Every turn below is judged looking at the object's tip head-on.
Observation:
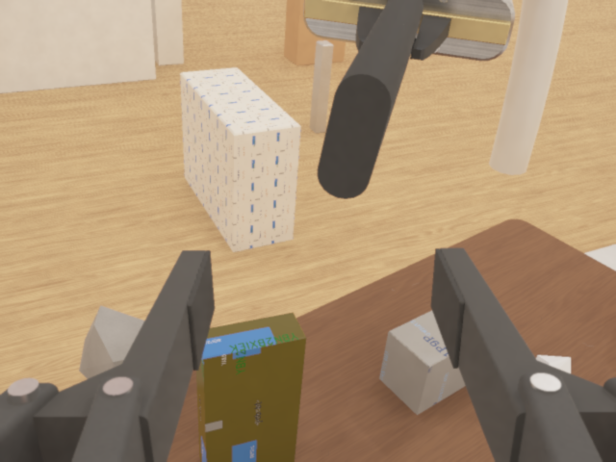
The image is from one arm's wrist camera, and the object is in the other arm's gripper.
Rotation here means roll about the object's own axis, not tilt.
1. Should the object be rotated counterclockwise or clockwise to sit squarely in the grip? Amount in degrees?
Counterclockwise, 7°
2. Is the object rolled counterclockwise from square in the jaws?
No
